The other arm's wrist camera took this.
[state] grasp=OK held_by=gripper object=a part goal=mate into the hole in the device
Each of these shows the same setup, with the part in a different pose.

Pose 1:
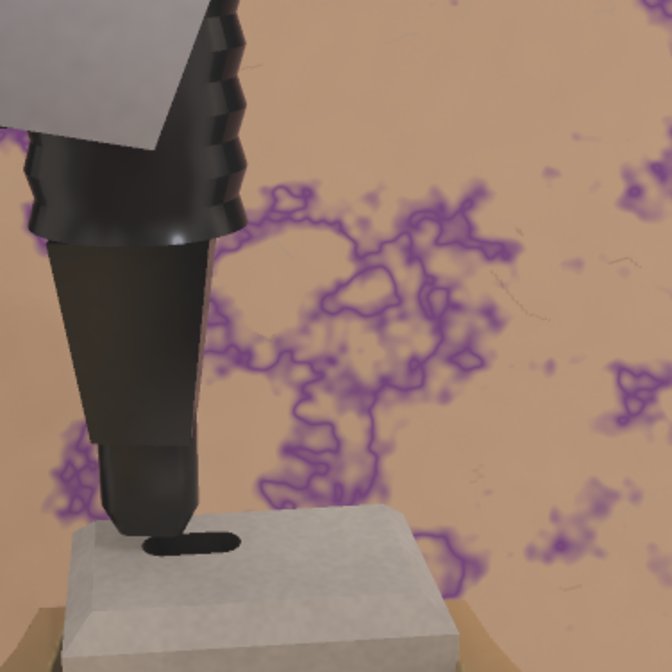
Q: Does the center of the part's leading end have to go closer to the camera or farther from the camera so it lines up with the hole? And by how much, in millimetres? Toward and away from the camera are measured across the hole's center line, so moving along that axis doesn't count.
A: farther, 0.5 mm
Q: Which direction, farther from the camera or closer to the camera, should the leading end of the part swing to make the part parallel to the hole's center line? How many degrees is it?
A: closer, 1°
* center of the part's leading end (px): (151, 529)

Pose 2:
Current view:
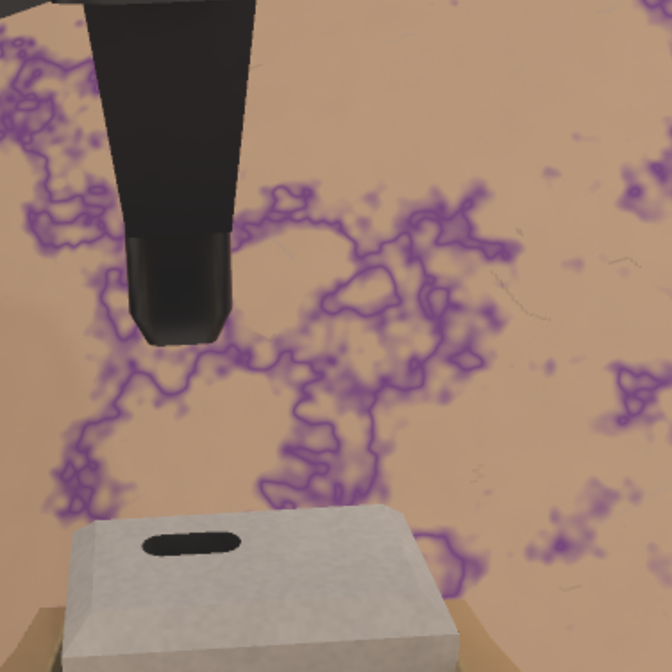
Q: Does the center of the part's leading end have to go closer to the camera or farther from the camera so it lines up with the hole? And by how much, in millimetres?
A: 0.0 mm
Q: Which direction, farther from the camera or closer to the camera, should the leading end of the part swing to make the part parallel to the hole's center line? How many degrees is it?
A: 0°
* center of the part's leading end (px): (182, 340)
